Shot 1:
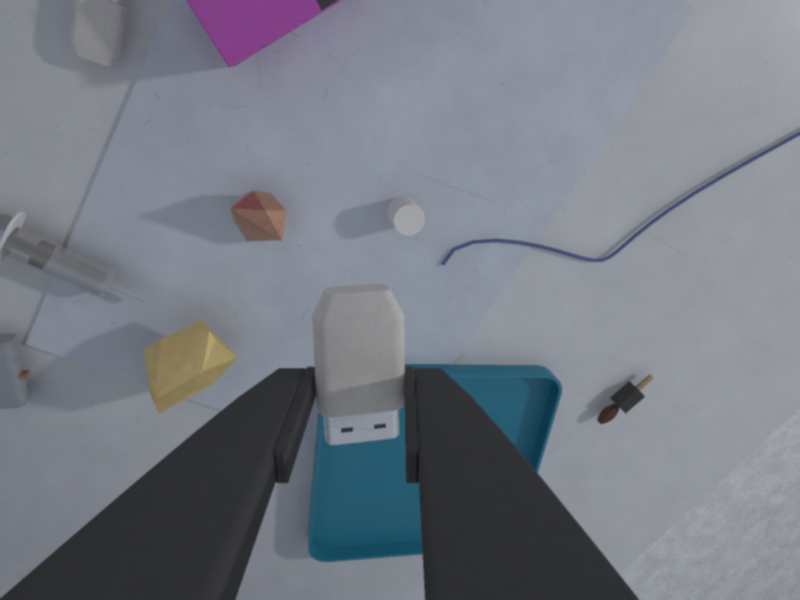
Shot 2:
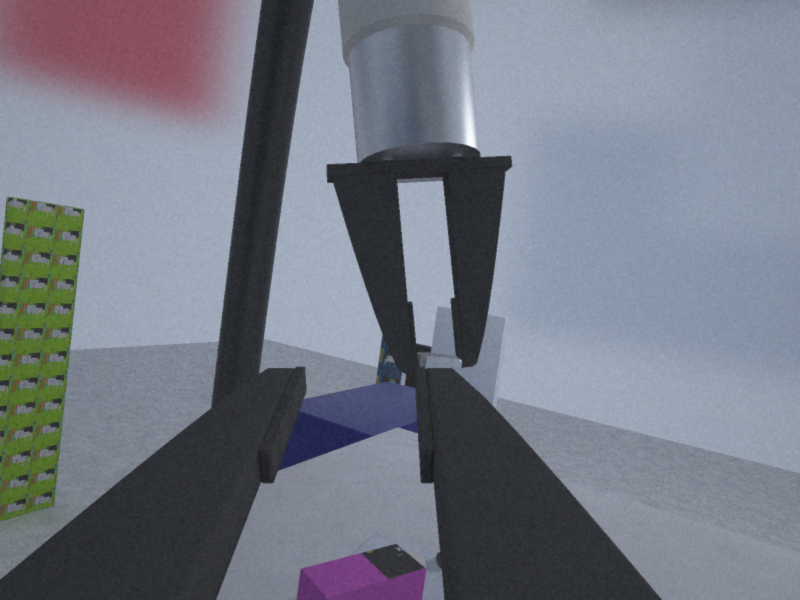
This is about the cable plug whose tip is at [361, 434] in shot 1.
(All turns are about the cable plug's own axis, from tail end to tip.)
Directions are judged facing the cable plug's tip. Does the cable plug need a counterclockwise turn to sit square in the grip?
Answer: Yes
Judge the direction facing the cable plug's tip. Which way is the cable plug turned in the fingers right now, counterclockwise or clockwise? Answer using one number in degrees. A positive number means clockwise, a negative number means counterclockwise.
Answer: 12
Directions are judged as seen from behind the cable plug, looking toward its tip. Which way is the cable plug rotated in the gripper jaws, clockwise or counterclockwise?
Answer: Counterclockwise
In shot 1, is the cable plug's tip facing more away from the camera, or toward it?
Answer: Away
